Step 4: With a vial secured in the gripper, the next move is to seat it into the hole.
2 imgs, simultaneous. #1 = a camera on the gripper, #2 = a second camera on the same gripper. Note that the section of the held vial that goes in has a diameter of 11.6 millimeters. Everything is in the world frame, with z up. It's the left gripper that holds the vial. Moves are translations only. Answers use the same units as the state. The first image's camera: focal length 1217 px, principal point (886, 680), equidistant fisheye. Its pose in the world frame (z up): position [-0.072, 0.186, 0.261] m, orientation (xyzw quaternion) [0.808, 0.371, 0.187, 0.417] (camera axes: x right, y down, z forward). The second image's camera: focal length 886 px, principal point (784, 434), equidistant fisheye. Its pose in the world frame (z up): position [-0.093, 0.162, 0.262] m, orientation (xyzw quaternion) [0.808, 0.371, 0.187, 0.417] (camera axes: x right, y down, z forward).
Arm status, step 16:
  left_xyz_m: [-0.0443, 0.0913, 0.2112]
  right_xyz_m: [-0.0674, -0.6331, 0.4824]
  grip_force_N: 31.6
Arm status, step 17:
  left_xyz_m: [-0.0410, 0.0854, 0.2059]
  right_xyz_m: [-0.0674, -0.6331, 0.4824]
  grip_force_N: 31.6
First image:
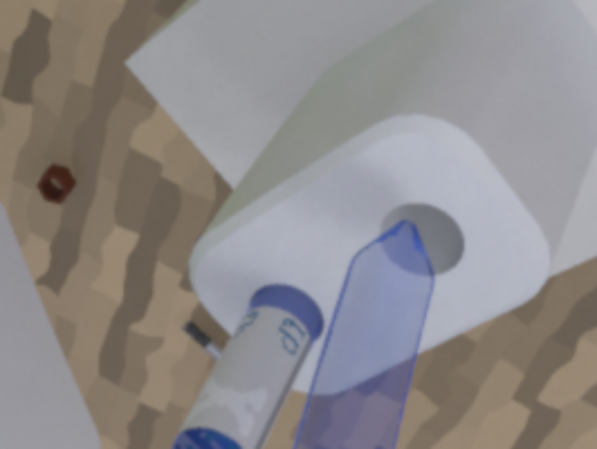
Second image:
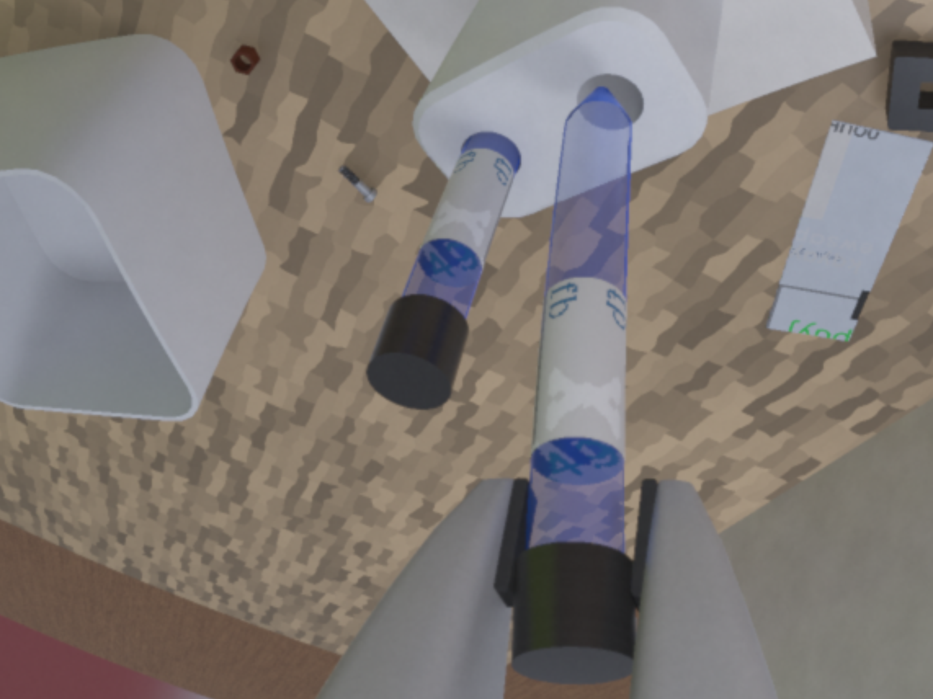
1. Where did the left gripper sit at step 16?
[-0.0443, 0.0913, 0.2112]
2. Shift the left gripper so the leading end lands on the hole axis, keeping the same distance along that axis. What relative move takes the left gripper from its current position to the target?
[0.0031, -0.0017, 0.0000]
